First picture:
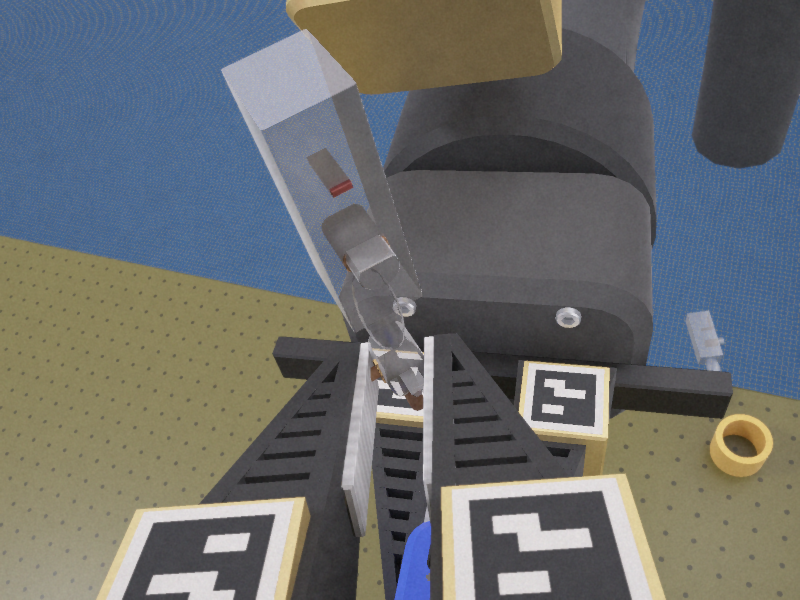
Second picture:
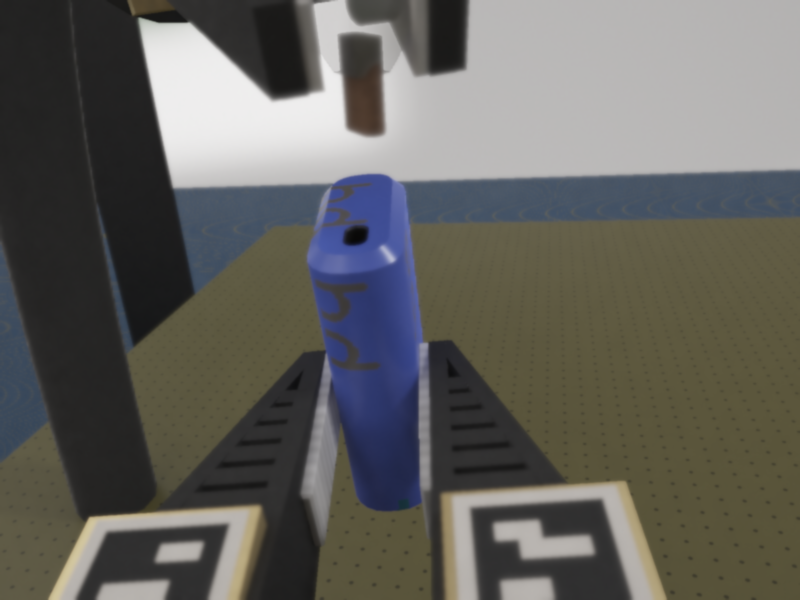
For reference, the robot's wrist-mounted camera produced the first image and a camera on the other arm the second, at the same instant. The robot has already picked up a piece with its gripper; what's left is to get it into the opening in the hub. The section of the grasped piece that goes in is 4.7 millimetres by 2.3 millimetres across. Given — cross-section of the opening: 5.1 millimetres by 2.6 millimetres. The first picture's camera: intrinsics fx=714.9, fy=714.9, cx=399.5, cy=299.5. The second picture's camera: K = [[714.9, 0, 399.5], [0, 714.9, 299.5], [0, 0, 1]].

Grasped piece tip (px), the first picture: (414, 399)
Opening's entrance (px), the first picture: (438, 554)
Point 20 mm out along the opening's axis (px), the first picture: (423, 496)
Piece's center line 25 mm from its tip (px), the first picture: (374, 298)
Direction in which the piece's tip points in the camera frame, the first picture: [0.22, 0.61, 0.76]
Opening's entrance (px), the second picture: (355, 235)
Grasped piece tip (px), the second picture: (365, 131)
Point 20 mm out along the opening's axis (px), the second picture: (329, 70)
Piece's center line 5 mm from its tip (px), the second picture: (361, 74)
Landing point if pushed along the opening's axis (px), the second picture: (389, 303)
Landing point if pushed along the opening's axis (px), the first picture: (427, 458)

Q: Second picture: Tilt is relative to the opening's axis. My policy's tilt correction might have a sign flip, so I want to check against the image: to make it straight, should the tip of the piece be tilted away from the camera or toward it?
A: The tip should be tilted away from the camera.

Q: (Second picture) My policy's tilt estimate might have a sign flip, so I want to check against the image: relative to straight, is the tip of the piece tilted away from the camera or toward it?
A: The tip is tilted toward the camera.

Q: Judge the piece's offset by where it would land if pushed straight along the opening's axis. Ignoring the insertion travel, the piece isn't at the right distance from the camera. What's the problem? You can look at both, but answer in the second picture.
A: It's too close to the camera.

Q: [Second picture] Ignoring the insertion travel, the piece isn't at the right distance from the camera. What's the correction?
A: Move it farther from the camera.

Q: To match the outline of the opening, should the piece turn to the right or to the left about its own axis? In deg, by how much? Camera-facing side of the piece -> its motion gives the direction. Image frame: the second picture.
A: 38° left

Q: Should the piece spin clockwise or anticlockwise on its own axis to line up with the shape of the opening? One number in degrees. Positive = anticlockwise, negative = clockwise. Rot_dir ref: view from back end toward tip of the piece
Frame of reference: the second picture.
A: -38

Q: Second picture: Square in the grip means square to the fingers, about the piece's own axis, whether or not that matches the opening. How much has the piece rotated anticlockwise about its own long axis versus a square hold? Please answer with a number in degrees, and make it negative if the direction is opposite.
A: 26

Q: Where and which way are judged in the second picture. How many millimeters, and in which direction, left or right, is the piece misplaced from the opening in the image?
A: 3 mm, right

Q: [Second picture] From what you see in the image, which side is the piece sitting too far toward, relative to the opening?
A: The right

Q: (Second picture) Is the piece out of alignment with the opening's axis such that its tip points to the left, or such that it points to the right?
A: Left
